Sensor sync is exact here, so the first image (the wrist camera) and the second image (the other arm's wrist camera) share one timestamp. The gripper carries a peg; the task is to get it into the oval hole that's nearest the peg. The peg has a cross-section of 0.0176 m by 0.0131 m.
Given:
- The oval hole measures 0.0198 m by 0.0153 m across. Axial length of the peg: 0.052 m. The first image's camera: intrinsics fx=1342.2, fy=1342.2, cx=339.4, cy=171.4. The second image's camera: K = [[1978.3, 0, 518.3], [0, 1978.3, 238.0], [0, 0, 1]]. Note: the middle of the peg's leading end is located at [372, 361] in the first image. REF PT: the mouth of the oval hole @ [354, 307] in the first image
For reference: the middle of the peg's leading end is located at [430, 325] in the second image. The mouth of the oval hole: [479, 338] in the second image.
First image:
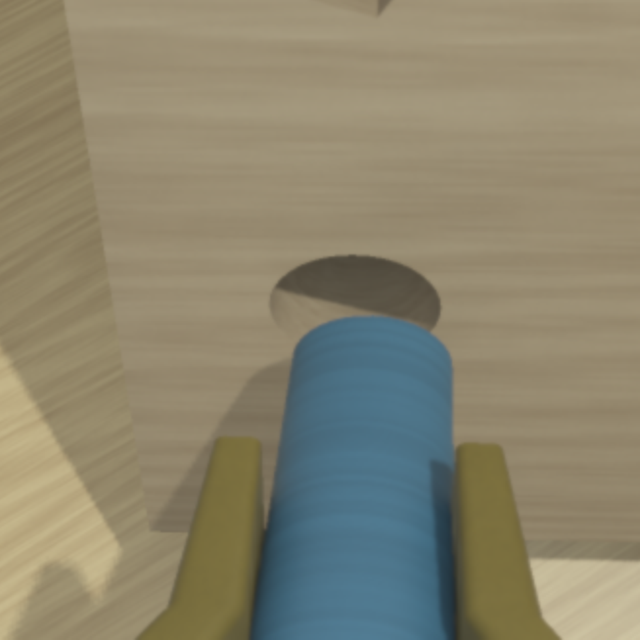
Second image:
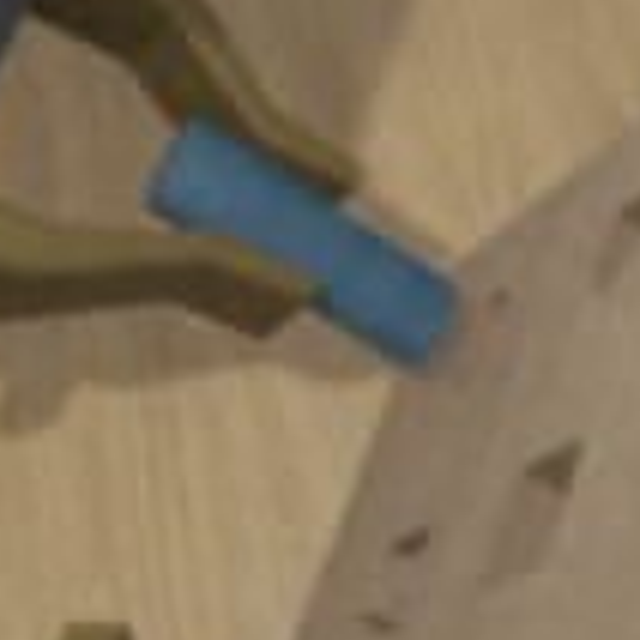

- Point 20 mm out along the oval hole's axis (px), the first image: [346, 434]
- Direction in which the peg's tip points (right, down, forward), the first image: [0.07, -0.50, 0.86]
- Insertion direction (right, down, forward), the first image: [0.05, -0.57, 0.82]
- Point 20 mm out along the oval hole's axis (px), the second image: [378, 283]
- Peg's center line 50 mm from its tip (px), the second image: [177, 168]
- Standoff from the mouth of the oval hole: 9.0 mm
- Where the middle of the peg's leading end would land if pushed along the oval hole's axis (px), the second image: [475, 350]
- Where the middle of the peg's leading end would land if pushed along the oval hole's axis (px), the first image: [374, 307]
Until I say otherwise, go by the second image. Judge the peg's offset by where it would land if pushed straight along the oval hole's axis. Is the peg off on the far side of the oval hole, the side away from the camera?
No
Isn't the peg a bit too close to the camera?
Yes
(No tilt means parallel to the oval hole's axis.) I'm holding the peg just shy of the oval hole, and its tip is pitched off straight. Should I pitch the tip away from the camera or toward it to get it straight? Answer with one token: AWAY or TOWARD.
TOWARD
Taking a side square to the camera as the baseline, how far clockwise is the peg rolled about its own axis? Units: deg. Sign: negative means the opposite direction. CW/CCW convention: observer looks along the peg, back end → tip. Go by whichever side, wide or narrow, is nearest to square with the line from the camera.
-28
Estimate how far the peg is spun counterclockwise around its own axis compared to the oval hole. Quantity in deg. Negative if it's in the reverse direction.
-2
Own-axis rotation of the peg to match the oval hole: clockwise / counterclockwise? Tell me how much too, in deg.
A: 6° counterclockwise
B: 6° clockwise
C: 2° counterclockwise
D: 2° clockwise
C
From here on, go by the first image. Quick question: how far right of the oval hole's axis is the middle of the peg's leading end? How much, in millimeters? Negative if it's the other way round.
2.3
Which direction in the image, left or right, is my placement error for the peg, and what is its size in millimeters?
Right, 2.3 mm
